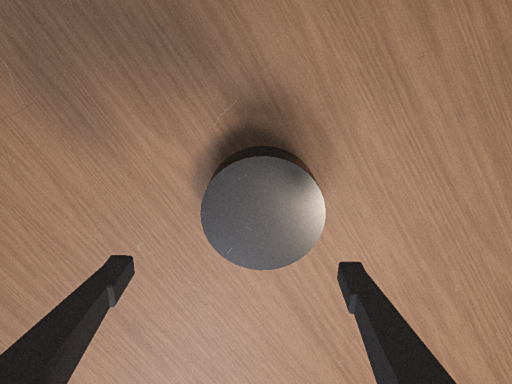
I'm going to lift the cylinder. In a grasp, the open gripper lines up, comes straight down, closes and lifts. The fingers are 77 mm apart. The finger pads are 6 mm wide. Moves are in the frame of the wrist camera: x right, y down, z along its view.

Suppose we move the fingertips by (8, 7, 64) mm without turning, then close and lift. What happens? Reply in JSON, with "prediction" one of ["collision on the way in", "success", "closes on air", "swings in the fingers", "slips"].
{"prediction": "slips"}

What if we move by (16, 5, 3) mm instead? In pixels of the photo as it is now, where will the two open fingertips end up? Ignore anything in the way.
(177, 275) and (375, 280)

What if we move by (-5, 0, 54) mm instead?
(159, 243) and (303, 247)

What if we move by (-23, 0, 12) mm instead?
(89, 258) and (275, 264)

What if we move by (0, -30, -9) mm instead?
(125, 184) and (343, 190)

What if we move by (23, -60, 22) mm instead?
(204, 118) and (378, 122)

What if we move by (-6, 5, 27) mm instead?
(142, 263) and (311, 268)

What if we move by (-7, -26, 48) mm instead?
(153, 195) and (301, 199)

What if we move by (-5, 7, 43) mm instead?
(154, 259) and (306, 263)
